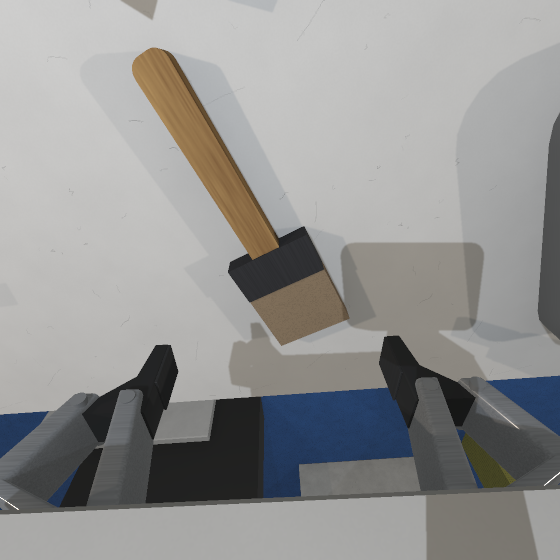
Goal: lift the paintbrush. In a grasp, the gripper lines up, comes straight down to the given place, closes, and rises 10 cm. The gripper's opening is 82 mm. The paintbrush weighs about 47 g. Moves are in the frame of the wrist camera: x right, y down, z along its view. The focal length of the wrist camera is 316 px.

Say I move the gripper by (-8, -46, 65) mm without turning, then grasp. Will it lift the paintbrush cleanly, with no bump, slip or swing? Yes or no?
Yes

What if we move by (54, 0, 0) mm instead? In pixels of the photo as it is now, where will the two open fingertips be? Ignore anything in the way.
(311, 358) and (516, 350)

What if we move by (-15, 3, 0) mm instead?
(136, 365) and (343, 356)
